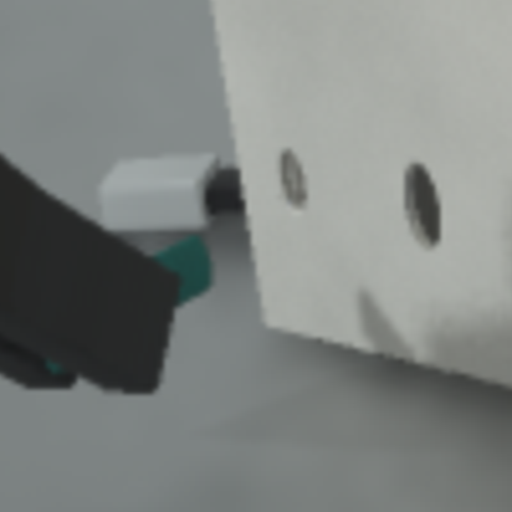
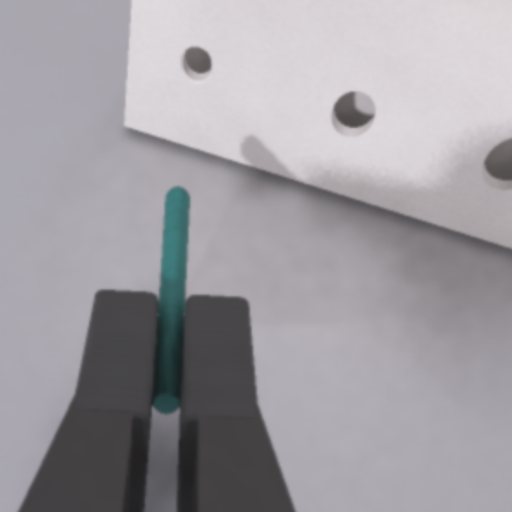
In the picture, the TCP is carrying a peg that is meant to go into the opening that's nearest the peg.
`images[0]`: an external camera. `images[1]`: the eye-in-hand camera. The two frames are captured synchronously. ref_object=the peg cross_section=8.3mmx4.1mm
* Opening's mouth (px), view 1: (291, 180)
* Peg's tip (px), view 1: (200, 262)
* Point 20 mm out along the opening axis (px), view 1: (189, 221)
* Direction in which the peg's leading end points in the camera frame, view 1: [0.43, -0.44, 0.78]
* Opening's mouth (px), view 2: (196, 65)
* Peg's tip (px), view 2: (177, 199)
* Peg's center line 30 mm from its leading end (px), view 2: (168, 371)
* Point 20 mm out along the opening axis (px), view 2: (159, 163)
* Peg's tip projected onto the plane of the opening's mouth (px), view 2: (217, 89)
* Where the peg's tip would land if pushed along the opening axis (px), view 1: (316, 215)

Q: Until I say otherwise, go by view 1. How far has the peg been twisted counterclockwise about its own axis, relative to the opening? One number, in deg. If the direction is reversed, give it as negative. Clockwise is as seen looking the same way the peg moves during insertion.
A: 3

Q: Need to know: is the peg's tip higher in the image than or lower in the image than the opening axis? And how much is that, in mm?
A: Lower, 6 mm

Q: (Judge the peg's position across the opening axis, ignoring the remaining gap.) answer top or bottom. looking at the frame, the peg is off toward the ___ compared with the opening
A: bottom

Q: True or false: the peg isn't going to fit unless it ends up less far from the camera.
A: False

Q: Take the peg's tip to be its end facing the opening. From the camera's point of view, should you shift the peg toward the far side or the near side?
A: The far side

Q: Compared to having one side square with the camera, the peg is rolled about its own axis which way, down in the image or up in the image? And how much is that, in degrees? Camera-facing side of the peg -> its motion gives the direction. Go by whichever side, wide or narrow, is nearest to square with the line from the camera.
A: Hard to tell from this view: probably between 11° down and 46° down. I'd look again from closer, or from another side.

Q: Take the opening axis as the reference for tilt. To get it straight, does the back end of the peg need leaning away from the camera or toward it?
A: Away from the camera

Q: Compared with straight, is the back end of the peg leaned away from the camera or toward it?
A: Toward the camera

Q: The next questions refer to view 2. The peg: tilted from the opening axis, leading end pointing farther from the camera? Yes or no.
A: Yes

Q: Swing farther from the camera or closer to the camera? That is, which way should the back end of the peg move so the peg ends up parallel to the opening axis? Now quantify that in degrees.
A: Farther, 4°

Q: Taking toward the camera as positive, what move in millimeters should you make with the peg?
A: 4 mm

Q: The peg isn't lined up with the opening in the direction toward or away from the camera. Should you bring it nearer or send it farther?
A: Nearer
